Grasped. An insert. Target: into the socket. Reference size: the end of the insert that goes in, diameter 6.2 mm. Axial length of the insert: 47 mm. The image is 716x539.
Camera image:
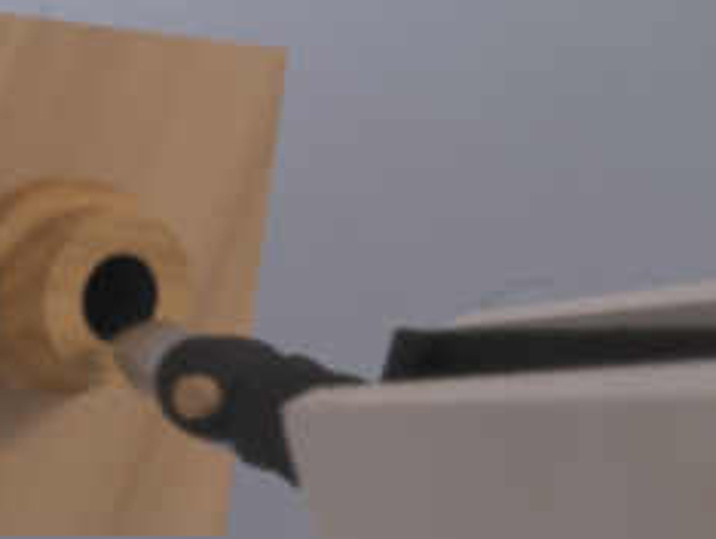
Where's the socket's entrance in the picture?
(120, 298)

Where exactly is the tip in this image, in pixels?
(127, 344)

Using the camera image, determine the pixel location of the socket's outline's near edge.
(83, 290)

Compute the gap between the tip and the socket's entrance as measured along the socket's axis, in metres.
0.0029 m

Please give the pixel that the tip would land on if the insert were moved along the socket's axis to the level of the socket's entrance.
(104, 339)

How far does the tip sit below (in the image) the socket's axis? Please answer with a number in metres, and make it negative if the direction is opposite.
+0.0034

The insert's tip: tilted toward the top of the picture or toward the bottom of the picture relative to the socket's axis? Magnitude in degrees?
up, 7.7°

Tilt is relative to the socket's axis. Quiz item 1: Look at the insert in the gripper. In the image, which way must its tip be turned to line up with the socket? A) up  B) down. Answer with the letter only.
B

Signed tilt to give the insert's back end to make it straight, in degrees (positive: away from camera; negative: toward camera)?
-11.7°

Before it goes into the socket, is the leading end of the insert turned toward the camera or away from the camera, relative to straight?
toward
